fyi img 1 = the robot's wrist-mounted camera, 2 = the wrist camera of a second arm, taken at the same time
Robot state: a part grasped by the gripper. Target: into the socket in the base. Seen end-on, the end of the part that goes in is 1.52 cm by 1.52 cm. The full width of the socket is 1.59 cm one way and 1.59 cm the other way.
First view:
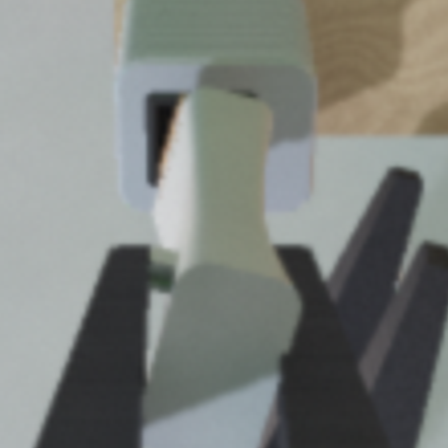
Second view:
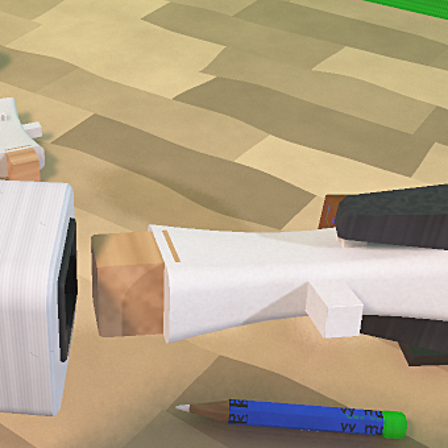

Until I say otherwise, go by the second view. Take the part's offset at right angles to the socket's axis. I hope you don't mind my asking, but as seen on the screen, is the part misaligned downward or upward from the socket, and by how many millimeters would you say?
Upward, 1 mm
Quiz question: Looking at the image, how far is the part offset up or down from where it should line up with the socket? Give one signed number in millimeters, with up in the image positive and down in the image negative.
+1 mm
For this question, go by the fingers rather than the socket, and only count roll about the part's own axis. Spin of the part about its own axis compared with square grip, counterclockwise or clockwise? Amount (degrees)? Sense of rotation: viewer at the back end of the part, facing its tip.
15 deg clockwise
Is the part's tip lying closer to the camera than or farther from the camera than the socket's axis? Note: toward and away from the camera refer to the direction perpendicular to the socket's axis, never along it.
farther
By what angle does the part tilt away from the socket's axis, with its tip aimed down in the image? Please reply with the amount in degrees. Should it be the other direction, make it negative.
7
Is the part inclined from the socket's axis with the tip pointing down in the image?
yes
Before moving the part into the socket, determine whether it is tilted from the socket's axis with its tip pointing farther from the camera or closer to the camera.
closer
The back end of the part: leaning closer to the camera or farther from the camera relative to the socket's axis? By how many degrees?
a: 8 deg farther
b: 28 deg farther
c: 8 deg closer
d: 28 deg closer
a
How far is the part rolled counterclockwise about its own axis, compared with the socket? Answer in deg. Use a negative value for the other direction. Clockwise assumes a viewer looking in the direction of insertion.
-15
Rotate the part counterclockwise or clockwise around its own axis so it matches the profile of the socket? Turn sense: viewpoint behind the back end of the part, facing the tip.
counterclockwise
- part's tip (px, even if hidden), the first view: (212, 138)
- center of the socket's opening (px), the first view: (201, 143)
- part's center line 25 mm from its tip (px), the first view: (213, 201)
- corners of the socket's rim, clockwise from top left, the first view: (157, 106), (245, 106), (244, 179), (159, 179)
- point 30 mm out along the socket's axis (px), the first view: (201, 248)
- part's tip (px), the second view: (94, 285)
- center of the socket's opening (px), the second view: (71, 289)
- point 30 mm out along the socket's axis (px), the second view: (229, 299)
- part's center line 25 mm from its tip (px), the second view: (220, 277)
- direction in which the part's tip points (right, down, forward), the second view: [-1.00, 0.06, -0.02]
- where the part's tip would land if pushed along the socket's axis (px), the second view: (73, 283)
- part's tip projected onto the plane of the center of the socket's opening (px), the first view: (212, 125)
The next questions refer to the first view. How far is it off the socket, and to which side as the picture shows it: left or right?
2 mm to the right
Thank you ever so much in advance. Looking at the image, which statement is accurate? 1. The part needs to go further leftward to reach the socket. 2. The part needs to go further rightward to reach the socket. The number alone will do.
1
